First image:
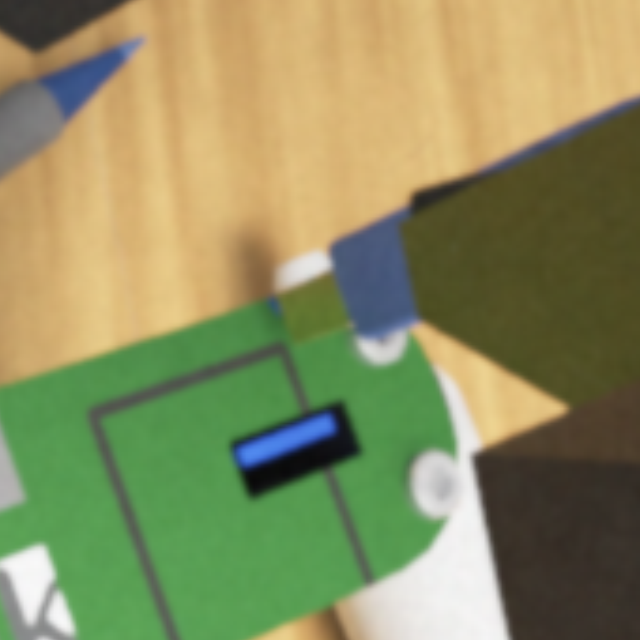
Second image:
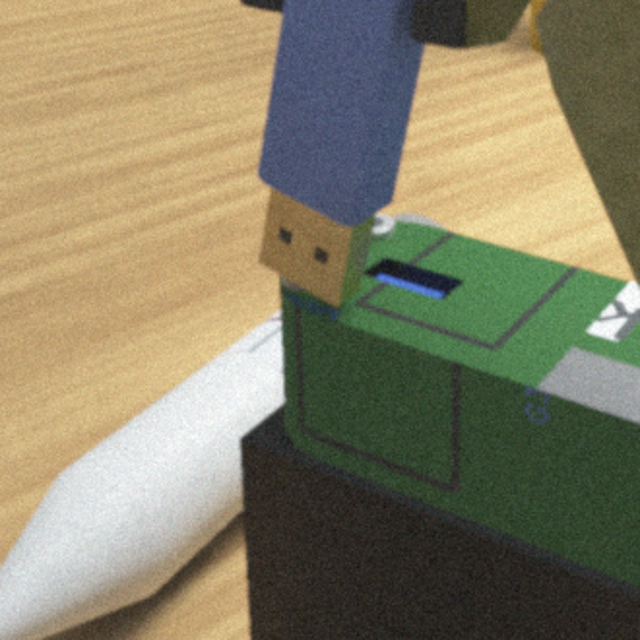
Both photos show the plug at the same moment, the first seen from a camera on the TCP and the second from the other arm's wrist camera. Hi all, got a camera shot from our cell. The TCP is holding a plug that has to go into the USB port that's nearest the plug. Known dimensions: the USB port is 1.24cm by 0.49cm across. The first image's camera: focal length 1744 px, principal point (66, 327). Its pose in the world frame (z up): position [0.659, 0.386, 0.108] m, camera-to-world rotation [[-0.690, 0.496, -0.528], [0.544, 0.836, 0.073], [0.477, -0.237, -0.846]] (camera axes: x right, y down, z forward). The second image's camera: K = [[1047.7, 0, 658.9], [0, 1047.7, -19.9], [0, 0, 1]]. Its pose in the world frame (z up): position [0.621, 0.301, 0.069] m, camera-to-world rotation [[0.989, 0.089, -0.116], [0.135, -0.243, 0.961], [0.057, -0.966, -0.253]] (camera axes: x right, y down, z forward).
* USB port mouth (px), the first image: (297, 448)
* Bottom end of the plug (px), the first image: (346, 297)
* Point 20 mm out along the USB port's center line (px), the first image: (467, 397)
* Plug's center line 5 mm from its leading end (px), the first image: (375, 285)
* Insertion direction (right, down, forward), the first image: [-0.48, 0.24, 0.85]
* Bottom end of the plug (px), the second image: (309, 277)
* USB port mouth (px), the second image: (413, 277)
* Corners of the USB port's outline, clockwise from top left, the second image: (360, 273), (384, 256), (465, 280), (443, 299)
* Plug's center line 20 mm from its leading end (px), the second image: (335, 131)
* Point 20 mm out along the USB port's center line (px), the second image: (412, 129)
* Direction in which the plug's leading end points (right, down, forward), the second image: [-0.26, 0.91, 0.32]
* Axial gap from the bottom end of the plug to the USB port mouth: 0.3 cm
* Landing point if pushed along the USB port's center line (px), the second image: (309, 299)
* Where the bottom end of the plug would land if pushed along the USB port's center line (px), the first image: (324, 306)
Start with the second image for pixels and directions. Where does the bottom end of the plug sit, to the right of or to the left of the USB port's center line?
Left
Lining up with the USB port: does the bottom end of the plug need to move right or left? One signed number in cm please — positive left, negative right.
-1.2
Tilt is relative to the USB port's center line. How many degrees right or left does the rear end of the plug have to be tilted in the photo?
9.9° left.
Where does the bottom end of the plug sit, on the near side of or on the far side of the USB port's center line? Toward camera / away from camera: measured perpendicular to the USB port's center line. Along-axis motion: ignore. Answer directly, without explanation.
Near side
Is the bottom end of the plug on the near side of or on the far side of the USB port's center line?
Near side
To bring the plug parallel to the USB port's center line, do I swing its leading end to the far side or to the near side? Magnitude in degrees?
Near side, 7.5°
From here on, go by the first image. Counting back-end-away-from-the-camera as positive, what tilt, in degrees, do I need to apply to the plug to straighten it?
12.4 degrees
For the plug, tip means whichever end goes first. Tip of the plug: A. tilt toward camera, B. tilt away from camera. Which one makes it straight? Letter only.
A
